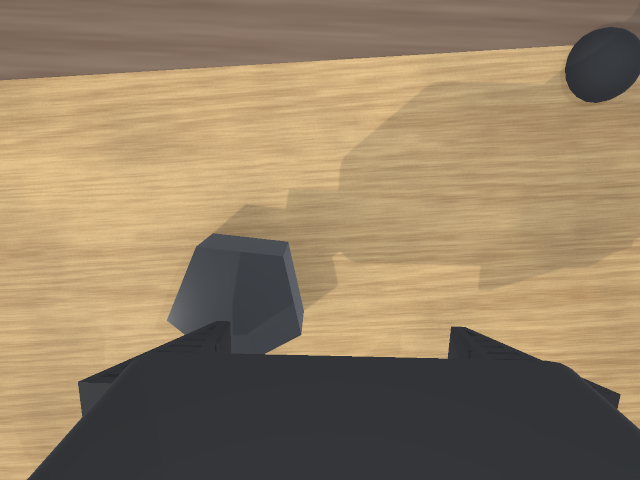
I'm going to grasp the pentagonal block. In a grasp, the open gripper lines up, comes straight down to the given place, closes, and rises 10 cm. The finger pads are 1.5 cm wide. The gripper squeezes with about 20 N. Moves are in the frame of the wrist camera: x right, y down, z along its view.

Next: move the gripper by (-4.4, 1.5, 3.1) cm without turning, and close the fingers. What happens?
It slips out as the fingers close.

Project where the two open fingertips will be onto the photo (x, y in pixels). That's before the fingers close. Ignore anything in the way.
(159, 352) and (344, 356)

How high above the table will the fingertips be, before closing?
1.0 cm
